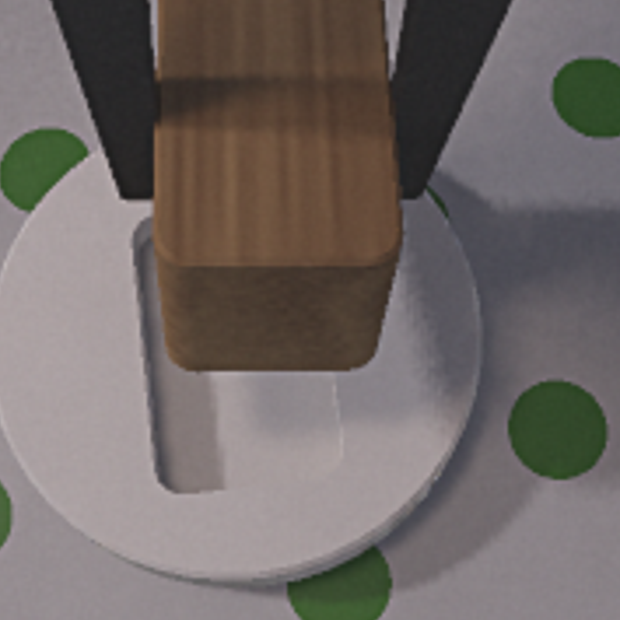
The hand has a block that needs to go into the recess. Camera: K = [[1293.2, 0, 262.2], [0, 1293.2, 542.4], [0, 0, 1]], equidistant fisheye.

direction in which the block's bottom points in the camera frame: [-0.02, 0.28, 0.96]
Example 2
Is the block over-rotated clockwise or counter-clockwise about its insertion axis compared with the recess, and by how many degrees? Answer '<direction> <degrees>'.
clockwise 6
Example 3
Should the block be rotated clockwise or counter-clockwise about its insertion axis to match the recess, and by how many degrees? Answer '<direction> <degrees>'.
counter-clockwise 6
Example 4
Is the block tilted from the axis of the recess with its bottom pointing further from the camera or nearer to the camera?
nearer
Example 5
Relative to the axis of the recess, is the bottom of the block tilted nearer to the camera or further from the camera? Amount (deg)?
nearer, 8°
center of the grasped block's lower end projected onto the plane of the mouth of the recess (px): [273, 283]
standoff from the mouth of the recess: 0.0301 m
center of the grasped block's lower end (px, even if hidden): [268, 224]
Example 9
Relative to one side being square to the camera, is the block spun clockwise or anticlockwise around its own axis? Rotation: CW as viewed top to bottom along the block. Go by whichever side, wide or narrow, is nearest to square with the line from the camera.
anticlockwise
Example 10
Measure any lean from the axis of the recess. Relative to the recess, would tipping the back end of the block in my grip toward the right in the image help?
No
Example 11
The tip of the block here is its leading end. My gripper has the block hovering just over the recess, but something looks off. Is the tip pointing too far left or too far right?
Too far left.
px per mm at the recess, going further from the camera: 5.0
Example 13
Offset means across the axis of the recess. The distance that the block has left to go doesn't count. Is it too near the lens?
No
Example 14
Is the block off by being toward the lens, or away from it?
Away from the lens, 10.7 mm.
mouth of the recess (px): [234, 341]
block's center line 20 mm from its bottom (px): [271, 160]
